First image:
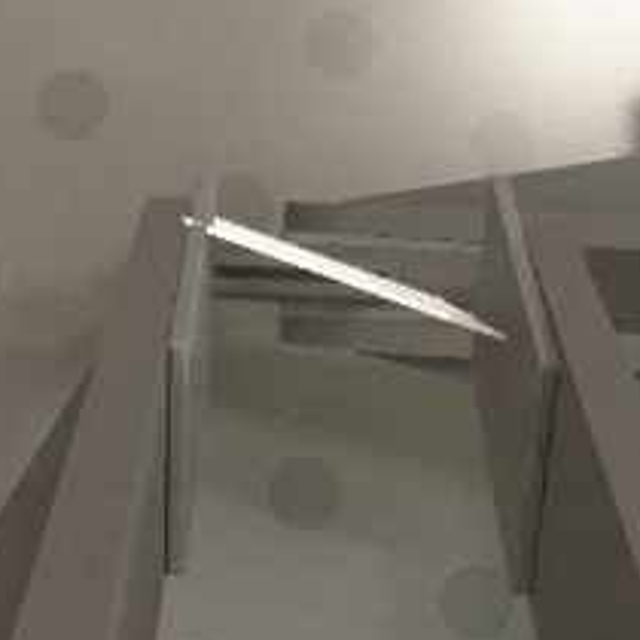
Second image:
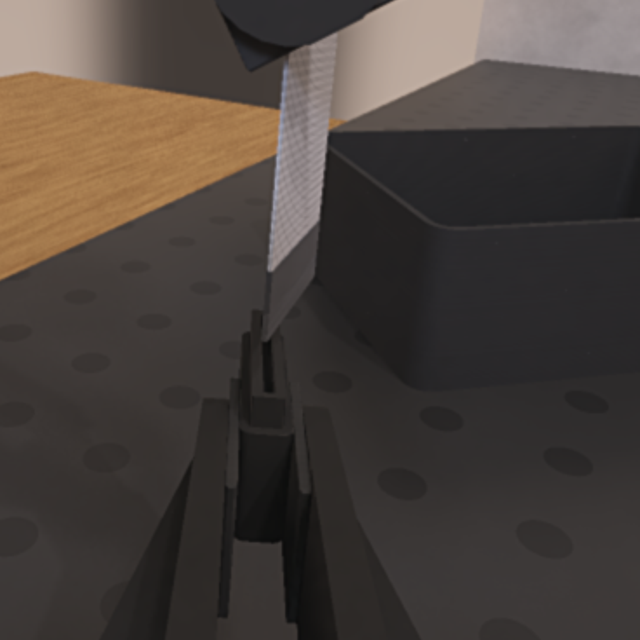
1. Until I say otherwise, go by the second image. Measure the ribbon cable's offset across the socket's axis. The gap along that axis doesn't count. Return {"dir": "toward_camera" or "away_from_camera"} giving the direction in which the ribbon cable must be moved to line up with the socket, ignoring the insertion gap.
{"dir": "away_from_camera"}

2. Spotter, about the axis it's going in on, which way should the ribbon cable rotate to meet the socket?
Counterclockwise

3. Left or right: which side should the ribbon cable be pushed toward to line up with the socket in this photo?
left

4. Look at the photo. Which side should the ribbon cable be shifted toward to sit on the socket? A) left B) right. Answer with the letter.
A

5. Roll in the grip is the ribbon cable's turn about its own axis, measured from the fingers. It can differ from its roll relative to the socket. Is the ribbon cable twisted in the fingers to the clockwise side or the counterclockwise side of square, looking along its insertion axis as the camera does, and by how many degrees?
the clockwise side, 17 degrees

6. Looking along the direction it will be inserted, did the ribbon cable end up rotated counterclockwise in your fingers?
No
